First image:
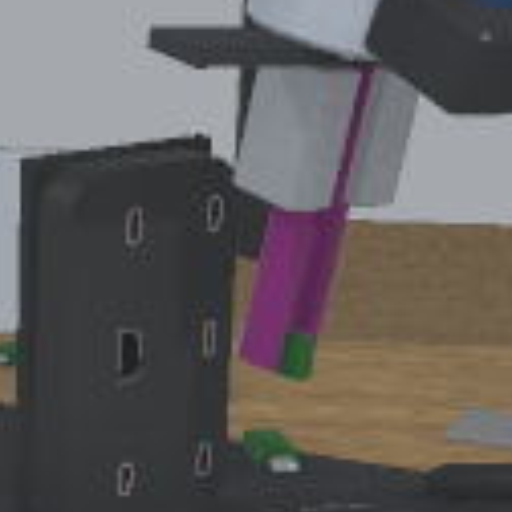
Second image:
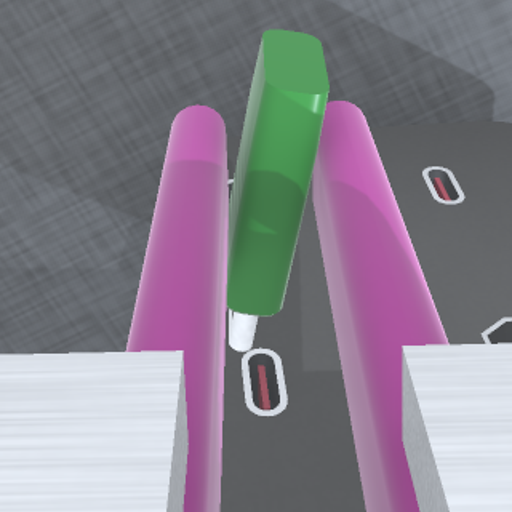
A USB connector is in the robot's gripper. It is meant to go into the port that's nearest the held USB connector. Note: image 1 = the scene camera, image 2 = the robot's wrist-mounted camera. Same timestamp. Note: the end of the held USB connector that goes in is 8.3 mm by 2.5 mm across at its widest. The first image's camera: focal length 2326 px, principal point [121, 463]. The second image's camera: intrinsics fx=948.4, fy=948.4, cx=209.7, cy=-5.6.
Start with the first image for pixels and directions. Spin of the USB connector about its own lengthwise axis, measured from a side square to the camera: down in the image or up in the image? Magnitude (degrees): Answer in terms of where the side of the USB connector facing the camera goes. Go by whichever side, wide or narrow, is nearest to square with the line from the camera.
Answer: Hard to tell from this view: probably between 1 degree up and 48 degrees down. A closer look or another angle would help.

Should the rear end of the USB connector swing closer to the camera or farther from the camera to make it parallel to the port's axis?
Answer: Farther

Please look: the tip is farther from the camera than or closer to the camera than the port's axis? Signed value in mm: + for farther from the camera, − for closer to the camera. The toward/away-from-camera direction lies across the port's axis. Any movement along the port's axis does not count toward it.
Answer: 1

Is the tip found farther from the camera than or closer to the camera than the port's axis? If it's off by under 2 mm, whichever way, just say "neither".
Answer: neither

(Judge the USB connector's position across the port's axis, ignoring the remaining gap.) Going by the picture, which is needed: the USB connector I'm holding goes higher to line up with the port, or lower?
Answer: lower

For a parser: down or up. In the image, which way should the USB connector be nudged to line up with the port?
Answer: down

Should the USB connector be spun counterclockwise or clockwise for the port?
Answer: Counterclockwise

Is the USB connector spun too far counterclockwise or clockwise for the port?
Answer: Clockwise
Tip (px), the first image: [241, 335]
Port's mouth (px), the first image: [209, 338]
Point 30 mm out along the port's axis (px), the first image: [280, 361]
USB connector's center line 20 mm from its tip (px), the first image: [279, 349]
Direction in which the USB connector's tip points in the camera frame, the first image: [-0.51, -0.25, 0.82]
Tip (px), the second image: [240, 325]
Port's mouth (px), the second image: [263, 381]
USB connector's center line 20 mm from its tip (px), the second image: [271, 169]
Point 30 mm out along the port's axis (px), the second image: [258, 153]
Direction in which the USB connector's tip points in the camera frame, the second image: [-0.15, 0.91, 0.39]
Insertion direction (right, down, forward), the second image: [0.04, 0.93, 0.36]
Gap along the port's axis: 11 mm
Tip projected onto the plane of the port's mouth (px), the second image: [242, 402]
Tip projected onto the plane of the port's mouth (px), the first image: [216, 327]

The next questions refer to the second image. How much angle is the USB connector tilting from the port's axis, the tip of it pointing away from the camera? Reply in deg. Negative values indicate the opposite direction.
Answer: 2

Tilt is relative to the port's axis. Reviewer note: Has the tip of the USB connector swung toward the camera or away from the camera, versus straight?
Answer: The tip has swung 2° away from the camera.
